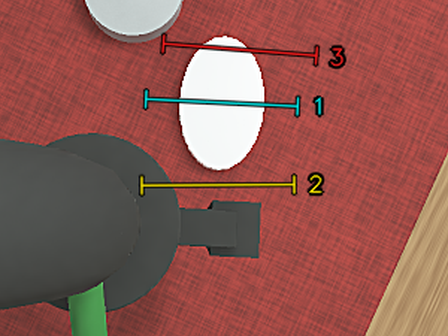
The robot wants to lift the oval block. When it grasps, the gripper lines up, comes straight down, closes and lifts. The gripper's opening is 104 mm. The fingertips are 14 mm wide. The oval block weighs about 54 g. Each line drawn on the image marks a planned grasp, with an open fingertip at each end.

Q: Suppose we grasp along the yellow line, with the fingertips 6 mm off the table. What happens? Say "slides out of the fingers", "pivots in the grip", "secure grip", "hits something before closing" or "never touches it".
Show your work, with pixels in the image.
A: Open fingertips: (141, 185) and (294, 184)
Way in: clear.
Between the pads: nothing. They close 3 mm to the side of it.
Answer: never touches it
